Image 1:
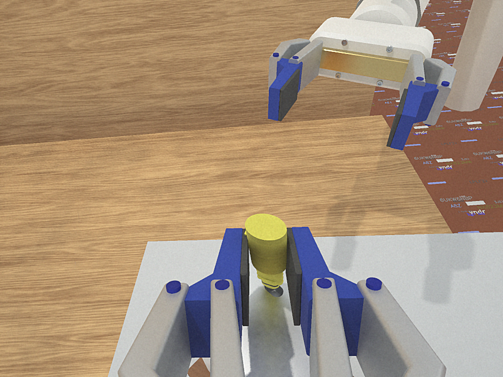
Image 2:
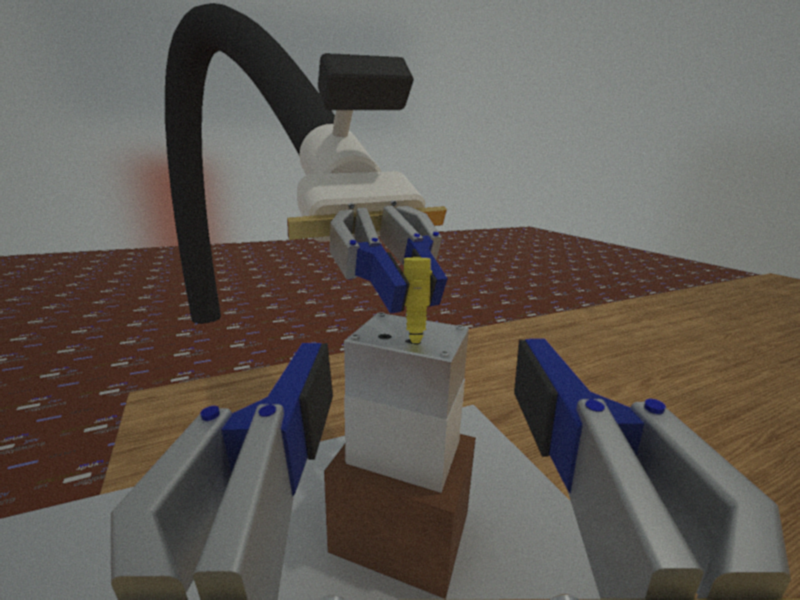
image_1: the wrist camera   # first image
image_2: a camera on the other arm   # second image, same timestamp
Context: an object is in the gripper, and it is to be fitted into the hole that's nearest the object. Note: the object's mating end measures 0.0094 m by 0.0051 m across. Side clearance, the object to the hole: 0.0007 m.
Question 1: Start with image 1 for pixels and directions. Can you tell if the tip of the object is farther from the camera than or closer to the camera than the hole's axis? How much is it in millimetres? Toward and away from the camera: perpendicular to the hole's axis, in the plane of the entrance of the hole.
1.6 mm farther
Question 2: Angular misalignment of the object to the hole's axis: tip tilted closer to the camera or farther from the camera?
Farther
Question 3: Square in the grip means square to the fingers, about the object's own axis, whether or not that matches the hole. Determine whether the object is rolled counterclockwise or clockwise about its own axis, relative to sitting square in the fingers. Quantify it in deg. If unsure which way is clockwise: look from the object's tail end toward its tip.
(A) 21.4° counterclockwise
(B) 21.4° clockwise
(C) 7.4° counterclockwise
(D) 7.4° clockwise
B
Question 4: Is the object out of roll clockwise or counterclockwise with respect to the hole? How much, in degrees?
23.1° counterclockwise
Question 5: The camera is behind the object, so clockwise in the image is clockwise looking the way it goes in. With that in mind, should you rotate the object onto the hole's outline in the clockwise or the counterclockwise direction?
Rotate it in the clockwise direction.
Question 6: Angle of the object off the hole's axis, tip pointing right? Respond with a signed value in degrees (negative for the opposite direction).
0.9
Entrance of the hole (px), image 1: [273, 288]
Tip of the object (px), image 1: [270, 285]
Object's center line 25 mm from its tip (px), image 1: [268, 262]
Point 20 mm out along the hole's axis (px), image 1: [272, 267]
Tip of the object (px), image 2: [415, 342]
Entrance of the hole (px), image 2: [412, 341]
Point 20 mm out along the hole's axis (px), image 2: [414, 313]
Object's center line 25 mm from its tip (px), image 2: [416, 304]
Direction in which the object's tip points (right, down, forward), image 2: [0.00, 0.97, 0.24]
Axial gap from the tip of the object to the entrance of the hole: 0.3 mm
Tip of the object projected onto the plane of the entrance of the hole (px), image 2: [415, 342]
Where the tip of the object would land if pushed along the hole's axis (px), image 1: [270, 285]
